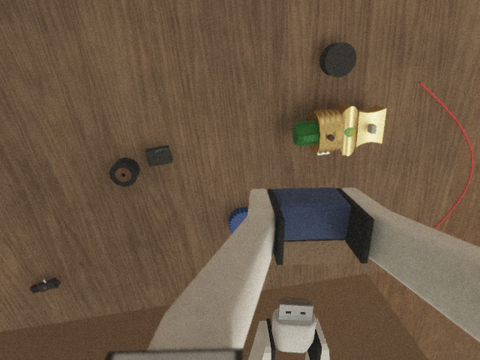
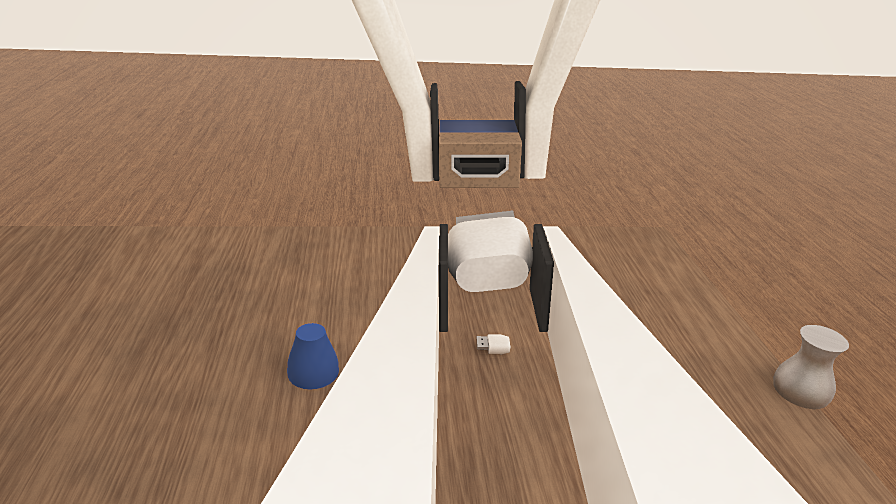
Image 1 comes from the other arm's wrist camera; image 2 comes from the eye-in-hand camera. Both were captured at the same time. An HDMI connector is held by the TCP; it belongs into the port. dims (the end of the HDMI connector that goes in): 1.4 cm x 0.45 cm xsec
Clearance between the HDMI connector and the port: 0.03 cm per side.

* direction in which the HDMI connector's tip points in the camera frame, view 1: [0.00, -0.92, -0.38]
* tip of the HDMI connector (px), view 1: x=295, y=301
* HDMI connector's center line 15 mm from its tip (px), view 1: x=293, y=326
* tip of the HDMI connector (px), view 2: x=485, y=221
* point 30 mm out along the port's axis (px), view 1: x=297, y=311
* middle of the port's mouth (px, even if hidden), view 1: x=304, y=252
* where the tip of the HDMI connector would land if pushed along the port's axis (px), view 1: x=301, y=245
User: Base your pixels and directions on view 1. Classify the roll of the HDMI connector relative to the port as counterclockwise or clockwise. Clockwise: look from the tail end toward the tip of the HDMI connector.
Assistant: counterclockwise
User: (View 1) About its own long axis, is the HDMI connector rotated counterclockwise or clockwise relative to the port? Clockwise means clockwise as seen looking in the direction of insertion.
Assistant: counterclockwise
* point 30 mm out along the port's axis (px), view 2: x=485, y=208
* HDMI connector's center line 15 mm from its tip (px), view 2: x=488, y=249
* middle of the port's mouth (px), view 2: x=479, y=166
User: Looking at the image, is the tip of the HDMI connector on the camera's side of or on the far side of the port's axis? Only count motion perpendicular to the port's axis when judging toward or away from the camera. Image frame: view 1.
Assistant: far side
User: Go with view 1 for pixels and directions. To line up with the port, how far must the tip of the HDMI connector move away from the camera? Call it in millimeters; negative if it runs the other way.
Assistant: -4.1
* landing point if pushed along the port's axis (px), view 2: x=480, y=180
